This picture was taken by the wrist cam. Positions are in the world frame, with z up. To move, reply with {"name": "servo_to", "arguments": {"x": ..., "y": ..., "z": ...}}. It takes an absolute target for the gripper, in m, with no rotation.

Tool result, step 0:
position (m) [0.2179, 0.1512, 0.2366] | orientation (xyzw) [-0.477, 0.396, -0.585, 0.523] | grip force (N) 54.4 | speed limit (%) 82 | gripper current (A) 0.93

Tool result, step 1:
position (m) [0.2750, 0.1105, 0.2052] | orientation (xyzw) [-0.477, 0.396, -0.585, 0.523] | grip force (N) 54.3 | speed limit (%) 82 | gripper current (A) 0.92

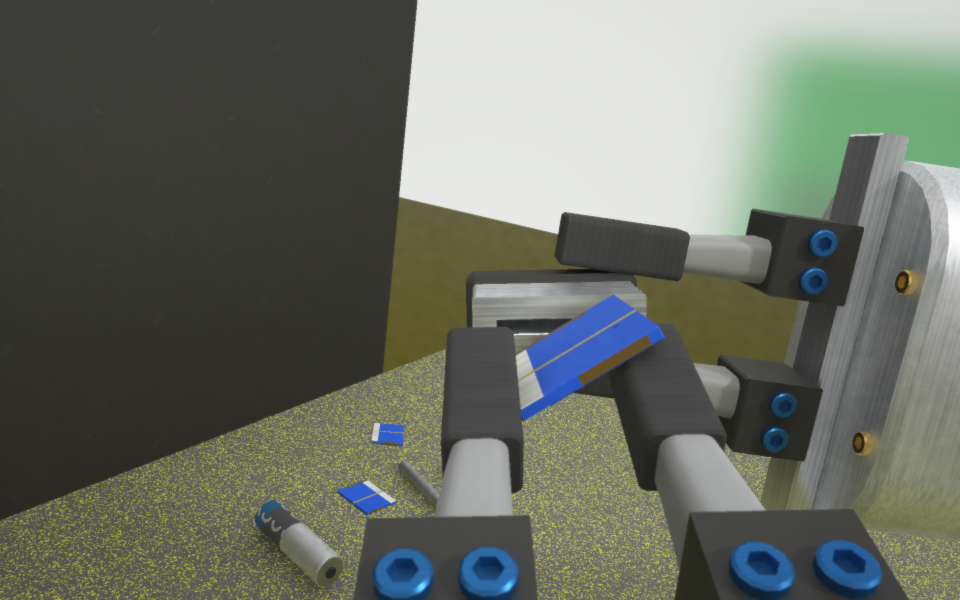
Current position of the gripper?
[0.2750, 0.1105, 0.2052]
